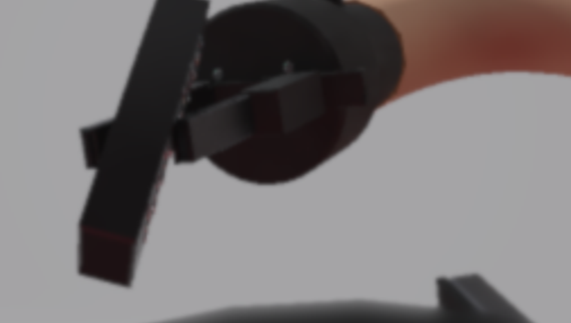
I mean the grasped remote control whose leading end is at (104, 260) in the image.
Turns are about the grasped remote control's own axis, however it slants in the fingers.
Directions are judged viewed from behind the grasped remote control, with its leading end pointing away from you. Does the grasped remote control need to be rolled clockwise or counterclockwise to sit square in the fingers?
Clockwise
